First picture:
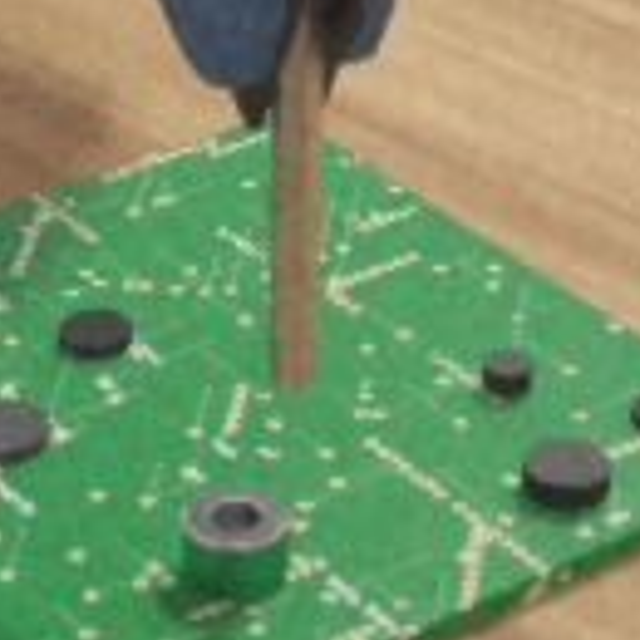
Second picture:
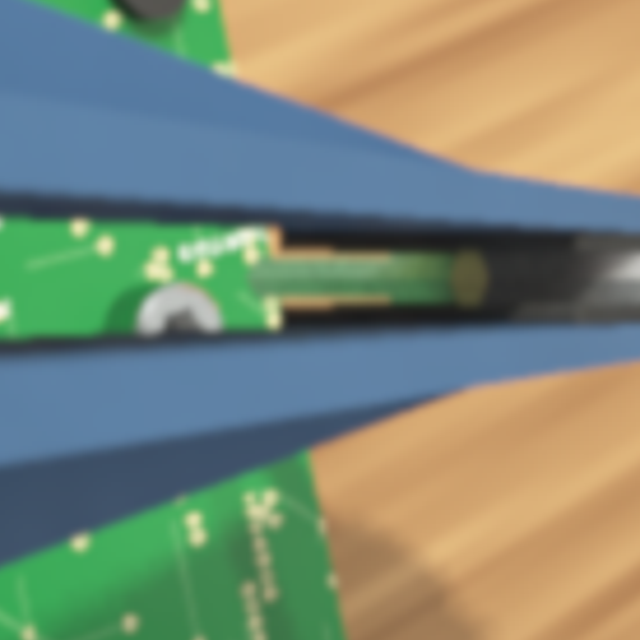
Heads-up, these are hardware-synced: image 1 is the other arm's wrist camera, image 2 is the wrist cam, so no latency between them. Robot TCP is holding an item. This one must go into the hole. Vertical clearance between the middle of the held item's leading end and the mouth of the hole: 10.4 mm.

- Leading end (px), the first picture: (291, 380)
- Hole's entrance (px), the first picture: (235, 513)
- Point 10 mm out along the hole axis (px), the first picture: (236, 397)
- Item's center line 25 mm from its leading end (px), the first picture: (296, 65)
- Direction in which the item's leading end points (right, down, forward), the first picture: [0.00, 0.84, 0.54]
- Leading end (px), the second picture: (264, 278)
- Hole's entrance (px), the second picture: (183, 334)
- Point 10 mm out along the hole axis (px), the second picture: (260, 335)
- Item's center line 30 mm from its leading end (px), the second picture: (536, 278)
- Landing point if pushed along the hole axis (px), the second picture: (184, 279)
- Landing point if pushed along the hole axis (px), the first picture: (289, 501)
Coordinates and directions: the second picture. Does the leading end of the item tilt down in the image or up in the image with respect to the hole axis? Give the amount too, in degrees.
Up, 0.4°
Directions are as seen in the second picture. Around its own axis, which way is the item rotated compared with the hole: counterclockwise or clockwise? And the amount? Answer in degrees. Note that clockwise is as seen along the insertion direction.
Unclear from this view: somewhere between 17.0° clockwise and 12.0° counterclockwise. I'd look again from closer, or from another side.
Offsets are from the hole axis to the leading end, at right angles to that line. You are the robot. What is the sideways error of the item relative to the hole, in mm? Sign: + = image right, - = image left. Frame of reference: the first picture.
+3.9 mm
